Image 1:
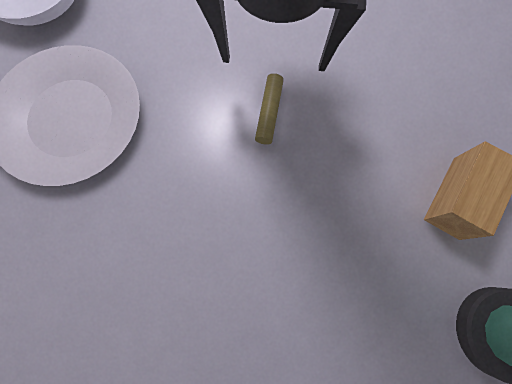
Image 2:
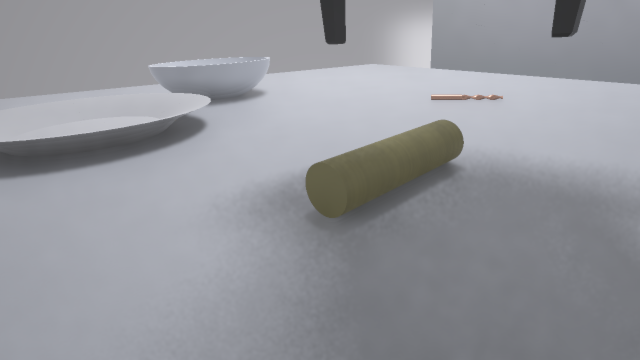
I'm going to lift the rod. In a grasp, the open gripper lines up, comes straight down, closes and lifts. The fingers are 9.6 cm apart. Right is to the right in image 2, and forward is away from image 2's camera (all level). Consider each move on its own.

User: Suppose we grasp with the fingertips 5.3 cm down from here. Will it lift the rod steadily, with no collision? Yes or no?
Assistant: Yes

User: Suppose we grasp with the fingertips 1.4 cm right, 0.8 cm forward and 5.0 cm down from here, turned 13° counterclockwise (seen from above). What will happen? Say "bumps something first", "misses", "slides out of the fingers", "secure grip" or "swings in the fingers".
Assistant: slides out of the fingers

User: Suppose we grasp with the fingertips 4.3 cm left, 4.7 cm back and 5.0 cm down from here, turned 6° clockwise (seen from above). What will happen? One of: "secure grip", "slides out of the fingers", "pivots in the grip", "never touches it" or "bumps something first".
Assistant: secure grip

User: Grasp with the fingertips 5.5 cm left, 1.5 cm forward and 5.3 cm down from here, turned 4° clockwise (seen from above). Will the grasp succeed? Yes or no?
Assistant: No

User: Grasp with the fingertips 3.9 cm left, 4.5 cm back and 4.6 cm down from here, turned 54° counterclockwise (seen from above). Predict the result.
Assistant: It slips out as the fingers close.

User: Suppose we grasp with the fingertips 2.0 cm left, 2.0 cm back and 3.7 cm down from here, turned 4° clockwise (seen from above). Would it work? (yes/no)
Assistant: no

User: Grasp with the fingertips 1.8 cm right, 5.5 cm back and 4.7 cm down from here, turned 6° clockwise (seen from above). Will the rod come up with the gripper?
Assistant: No

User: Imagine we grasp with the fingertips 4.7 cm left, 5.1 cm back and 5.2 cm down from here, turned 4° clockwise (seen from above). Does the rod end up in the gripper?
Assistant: Yes.

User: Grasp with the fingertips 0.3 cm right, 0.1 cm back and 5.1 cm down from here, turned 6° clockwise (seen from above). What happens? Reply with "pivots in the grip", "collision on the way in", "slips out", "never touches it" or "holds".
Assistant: holds

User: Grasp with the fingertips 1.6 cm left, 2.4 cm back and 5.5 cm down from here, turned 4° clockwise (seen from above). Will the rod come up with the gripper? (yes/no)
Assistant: yes

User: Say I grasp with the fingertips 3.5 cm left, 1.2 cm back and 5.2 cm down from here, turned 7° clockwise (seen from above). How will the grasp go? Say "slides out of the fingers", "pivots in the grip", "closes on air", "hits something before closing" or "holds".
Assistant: holds
